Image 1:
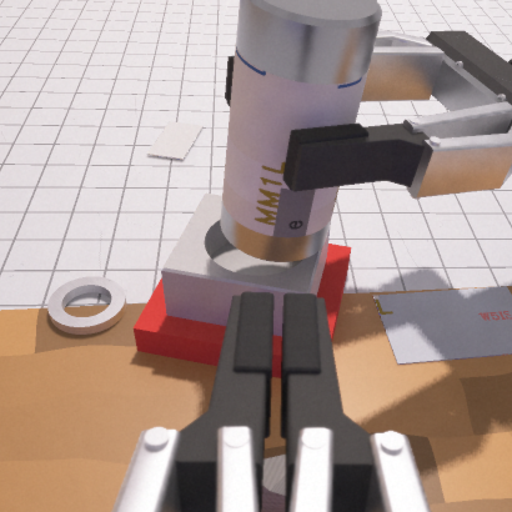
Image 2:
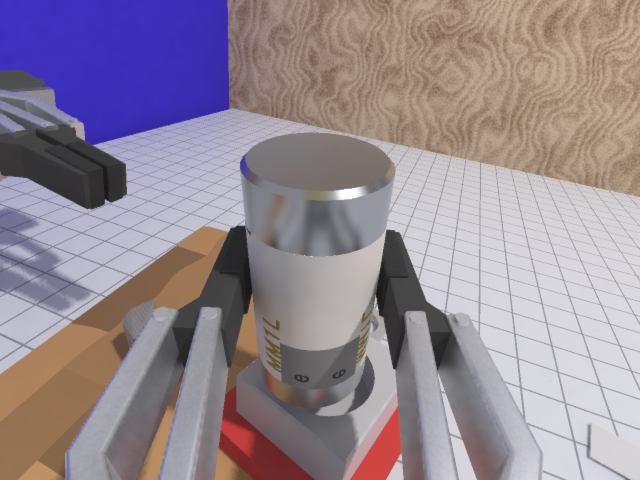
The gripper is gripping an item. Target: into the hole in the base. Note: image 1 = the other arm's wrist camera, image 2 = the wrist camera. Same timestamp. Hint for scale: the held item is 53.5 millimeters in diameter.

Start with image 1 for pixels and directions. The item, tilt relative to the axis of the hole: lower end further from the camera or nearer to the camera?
Further
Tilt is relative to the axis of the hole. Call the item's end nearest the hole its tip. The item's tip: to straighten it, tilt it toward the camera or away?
Toward, by 2°.
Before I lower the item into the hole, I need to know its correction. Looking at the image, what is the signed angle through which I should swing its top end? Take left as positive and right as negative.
6°
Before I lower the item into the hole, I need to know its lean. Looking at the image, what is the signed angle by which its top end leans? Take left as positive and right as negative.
-6°
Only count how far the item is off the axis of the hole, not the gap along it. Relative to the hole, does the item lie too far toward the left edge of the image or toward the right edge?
It lies too far toward the right edge.
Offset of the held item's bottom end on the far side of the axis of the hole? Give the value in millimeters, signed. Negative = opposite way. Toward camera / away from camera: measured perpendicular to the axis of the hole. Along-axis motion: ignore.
-5
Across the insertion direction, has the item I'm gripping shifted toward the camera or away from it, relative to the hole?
It has shifted toward the camera.
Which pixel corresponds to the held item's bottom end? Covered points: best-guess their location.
(273, 229)
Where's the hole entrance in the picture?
(257, 241)
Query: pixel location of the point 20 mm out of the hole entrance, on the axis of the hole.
(257, 209)
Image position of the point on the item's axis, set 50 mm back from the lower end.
(288, 140)
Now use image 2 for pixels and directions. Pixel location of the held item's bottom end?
(312, 361)
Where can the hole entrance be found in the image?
(325, 369)
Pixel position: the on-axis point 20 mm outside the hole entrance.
(329, 344)
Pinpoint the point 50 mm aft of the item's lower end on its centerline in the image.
(314, 290)
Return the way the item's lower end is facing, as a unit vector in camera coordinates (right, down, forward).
[-0.05, 0.82, 0.57]
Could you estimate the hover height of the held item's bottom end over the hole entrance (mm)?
12 mm
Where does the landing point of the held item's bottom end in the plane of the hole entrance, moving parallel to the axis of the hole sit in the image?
(310, 376)
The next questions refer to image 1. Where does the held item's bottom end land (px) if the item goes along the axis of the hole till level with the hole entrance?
(273, 248)
